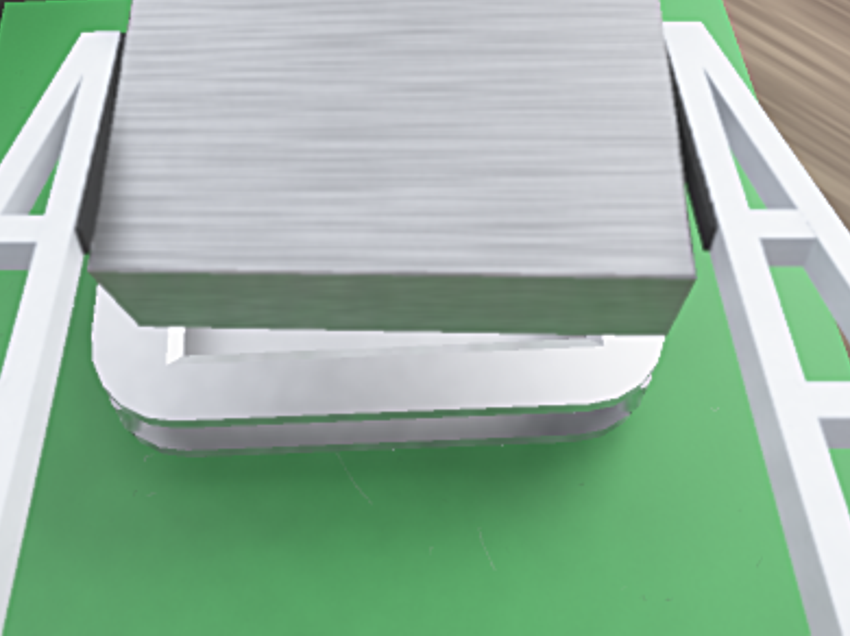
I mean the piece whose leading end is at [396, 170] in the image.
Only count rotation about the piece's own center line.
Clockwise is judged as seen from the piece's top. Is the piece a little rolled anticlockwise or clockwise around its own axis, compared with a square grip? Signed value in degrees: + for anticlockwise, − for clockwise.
-2
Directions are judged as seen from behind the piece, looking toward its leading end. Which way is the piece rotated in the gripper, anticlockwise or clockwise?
clockwise
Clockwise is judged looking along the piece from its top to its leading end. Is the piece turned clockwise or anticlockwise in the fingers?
clockwise
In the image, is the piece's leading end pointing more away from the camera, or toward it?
away
